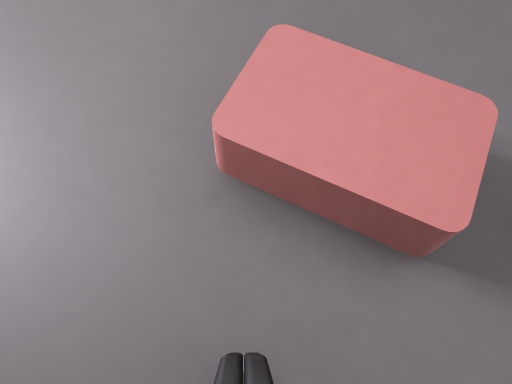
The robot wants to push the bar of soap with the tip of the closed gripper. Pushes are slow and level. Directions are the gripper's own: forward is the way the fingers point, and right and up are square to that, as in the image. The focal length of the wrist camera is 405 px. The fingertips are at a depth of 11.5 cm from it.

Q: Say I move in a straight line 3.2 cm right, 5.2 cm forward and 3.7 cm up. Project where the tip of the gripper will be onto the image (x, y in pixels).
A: [333, 166]

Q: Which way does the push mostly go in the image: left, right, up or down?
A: up

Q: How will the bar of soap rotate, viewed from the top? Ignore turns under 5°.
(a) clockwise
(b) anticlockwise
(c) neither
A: c
